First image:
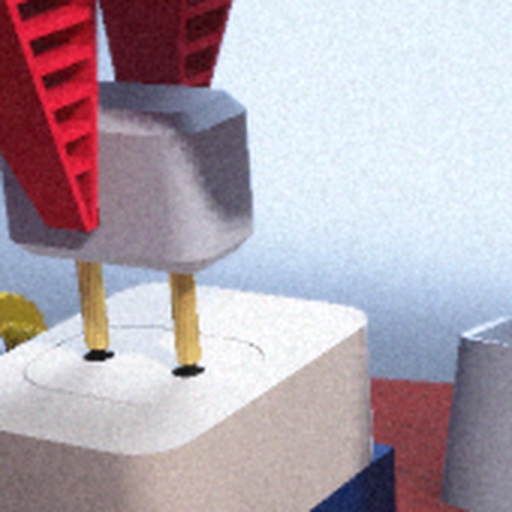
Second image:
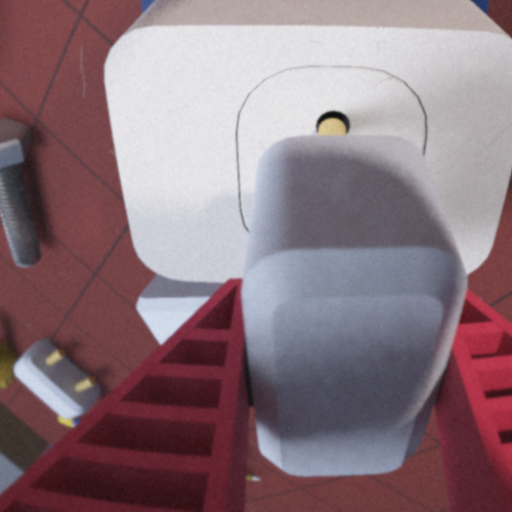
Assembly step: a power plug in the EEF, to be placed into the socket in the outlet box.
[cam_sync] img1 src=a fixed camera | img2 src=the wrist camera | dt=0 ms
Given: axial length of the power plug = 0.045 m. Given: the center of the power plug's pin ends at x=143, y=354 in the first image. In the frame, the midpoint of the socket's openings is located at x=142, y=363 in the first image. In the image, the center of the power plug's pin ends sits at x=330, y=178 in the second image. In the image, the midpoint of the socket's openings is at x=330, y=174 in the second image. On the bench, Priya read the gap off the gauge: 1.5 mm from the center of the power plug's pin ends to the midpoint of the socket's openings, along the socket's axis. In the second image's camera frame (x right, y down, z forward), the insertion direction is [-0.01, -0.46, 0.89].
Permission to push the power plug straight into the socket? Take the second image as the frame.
Yes. It's lined up and straight, so guide it straight in.
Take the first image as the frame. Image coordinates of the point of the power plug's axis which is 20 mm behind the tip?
x=131, y=242
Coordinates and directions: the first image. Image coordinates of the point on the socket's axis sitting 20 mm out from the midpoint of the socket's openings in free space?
x=131, y=251
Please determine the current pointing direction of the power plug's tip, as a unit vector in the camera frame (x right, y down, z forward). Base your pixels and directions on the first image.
[0.09, 0.91, 0.42]
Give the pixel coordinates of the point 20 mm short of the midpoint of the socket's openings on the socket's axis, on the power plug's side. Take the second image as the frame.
x=337, y=250
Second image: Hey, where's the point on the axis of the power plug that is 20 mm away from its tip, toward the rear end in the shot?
x=337, y=256
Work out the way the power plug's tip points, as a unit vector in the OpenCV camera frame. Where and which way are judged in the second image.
[-0.01, -0.46, 0.89]
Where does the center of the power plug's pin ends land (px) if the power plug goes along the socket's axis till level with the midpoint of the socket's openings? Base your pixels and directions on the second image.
x=330, y=173
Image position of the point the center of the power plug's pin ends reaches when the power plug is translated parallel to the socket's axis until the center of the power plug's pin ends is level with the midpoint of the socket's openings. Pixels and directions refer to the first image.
x=144, y=363
